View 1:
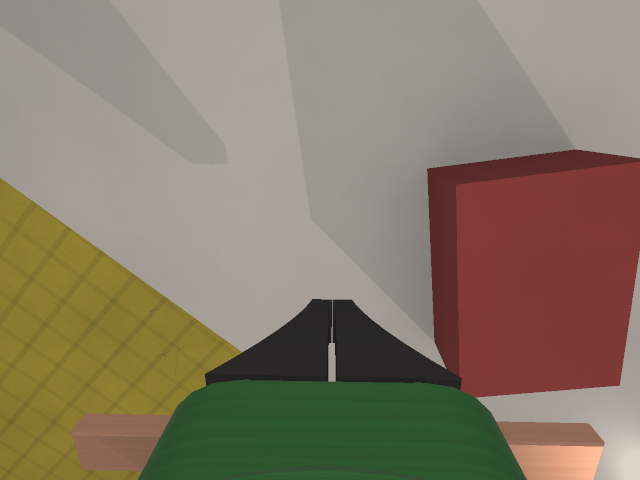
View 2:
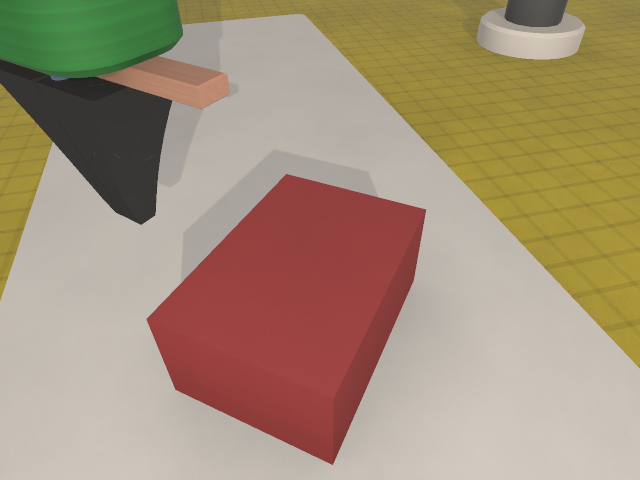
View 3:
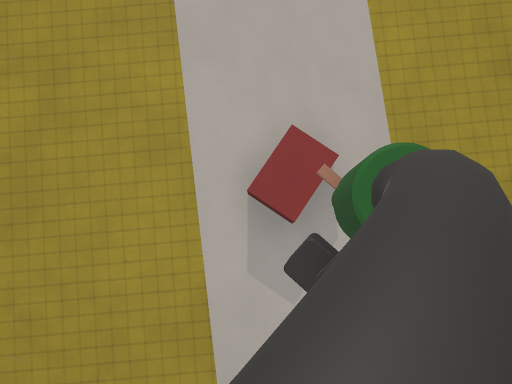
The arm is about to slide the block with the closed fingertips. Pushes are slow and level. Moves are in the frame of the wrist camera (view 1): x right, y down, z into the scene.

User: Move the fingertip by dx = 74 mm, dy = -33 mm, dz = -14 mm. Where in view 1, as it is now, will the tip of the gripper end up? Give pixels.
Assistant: (547, 218)

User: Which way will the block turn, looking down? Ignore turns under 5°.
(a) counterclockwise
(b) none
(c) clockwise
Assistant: c

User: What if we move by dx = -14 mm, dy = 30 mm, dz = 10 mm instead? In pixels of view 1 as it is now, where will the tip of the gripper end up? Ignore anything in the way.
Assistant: (296, 375)
